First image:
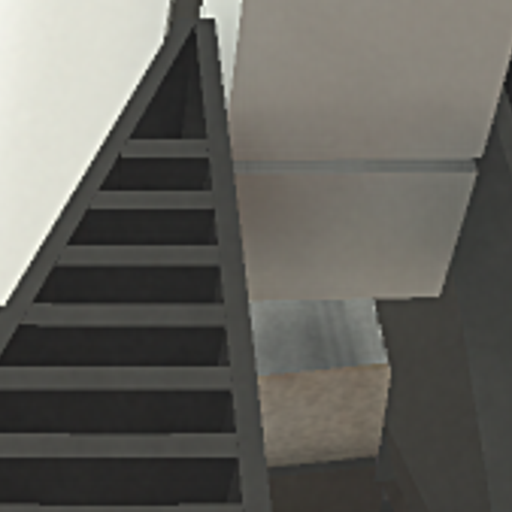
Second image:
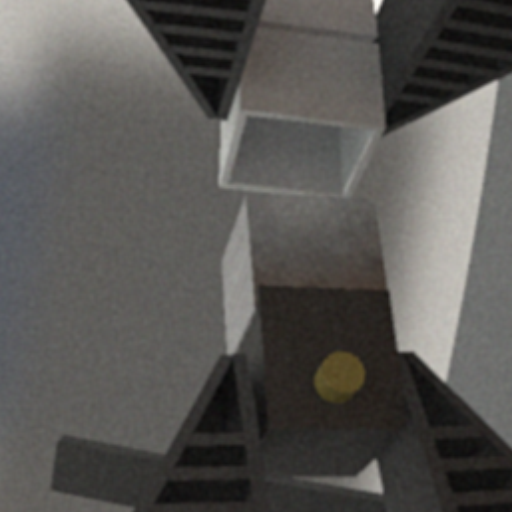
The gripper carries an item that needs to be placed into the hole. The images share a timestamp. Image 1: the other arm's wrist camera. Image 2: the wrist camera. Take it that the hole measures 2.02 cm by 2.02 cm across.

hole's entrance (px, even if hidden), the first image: [308, 211]
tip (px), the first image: [284, 304]
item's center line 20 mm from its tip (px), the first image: [277, 413]
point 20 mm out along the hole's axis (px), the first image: [283, 332]
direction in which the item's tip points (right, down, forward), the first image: [-0.06, -0.82, -0.57]
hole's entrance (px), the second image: [298, 158]
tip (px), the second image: [294, 227]
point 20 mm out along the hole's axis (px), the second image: [298, 265]
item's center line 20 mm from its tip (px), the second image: [306, 343]
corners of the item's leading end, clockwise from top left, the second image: [247, 191], [369, 199], [335, 259], [224, 254]
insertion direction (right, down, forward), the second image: [0.07, -0.91, 0.41]
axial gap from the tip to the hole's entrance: 13.9 mm
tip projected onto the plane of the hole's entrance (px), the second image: [294, 155]
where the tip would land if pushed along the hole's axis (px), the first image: [301, 218]
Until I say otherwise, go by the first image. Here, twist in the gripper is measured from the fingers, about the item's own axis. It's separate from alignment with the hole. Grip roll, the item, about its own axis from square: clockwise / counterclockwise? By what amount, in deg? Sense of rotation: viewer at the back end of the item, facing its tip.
5° clockwise
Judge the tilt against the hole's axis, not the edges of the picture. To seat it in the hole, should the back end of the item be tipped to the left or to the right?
left
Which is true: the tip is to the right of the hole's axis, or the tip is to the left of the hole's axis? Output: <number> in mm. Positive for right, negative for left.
-0.6
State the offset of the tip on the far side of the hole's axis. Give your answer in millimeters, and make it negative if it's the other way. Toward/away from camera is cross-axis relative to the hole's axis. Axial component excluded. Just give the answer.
-1.1
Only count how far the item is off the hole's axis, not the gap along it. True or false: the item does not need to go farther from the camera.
False
